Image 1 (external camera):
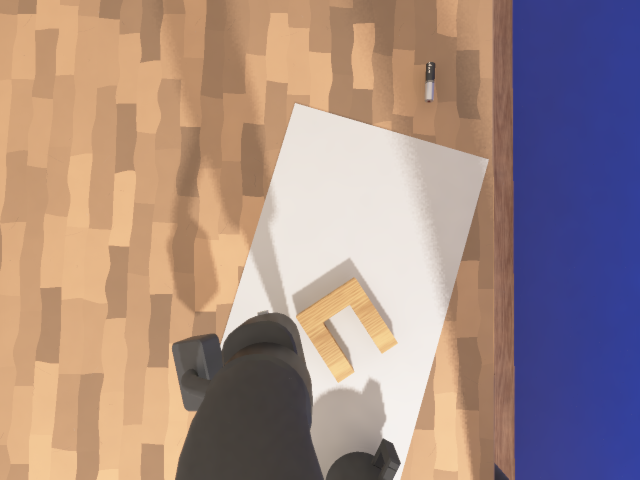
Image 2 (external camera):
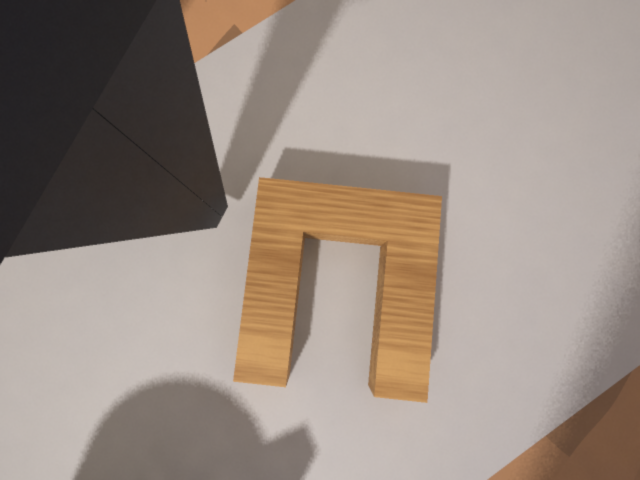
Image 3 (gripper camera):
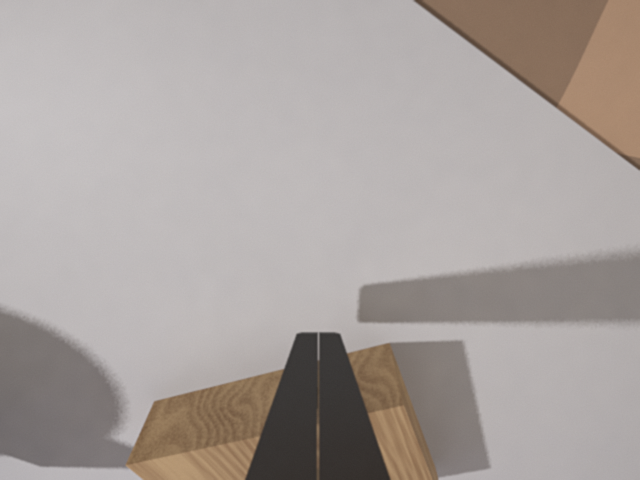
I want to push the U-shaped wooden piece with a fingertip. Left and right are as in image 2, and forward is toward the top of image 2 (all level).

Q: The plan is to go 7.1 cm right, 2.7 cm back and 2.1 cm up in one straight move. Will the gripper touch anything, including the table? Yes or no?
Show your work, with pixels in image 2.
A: Path of the gripper's tip: [209, 210] to [382, 270]
Height above the table: 1.5 cm to 3.5 cm
After 1.3 cm, a finger hits the U-shaped wooden piece at [254, 214].
Answer: Yes
